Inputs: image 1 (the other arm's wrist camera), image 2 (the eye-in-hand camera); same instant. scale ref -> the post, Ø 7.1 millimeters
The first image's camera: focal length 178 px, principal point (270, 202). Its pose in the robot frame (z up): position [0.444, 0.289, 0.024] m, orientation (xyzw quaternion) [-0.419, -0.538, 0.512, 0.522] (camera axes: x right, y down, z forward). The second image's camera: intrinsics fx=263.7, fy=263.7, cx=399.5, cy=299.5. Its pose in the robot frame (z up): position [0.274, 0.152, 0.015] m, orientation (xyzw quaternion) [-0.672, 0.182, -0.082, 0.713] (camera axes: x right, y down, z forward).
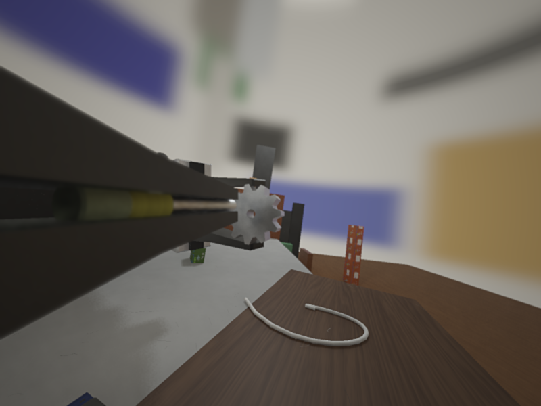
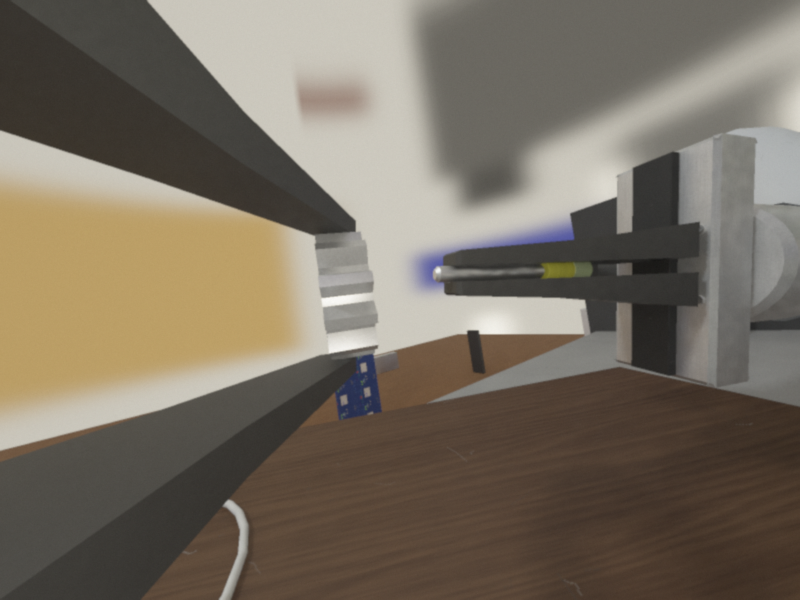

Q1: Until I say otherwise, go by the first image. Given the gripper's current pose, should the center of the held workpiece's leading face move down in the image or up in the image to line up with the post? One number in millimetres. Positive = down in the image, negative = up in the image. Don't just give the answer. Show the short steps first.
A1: Leading end at (250, 213), post at (232, 205)
Gap along the axis ≈ 29.5 mm
Pushed straight on, it lands at (234, 215)
Its miss has a component of 10.4 px down in the image
Scale that way ≈ 1.54 px/mm
Offset = 10.4 / 1.54 = 6.8 mm
Answer: -6.8
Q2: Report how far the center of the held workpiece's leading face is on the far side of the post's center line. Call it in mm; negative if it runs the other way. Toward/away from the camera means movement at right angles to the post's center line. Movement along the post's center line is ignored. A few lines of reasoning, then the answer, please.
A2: The first image: leading end at (250, 213), post at (232, 205)
The second image: leading end at (366, 293), post at (434, 274)
Let g be the gap along the axis, d the offset away from the first image's camera, and s the offset downward in the first image
s ≈ 6.8 mm
In the first image it looks 14.7 mm out along the axis: 0.44 g - 0.9 d + 0.06 s = 14.7
In the second image it looks 28.0 mm out along the axis: 0.93 g - 0.37 d + 0.01 s = 28.0
Solving: g = 29.4 mm, d = -1.5 mm
Answer: -1.5
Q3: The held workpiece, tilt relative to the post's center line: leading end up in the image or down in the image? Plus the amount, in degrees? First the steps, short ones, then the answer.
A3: Leading end at (250, 213)
10 mm back along its center line: (254, 214)
If it were straight, that would be at (254, 213)
The difference has a component of 0.9 px down in the image
At about 1.16 px/mm, that's 0.9 / 1.16 = 0.8 mm
Its rear end leans asin(0.8 / 10) = 5° that way, so its leading end points up in the image
Answer: Up, 5 degrees
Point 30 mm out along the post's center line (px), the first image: (249, 205)
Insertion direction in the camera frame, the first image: [-0.24, -0.02, -0.97]
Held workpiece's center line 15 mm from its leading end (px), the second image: (329, 297)
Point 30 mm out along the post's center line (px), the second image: (365, 276)
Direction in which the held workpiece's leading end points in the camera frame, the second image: [0.96, -0.13, 0.24]
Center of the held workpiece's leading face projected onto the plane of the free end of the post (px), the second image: (433, 290)
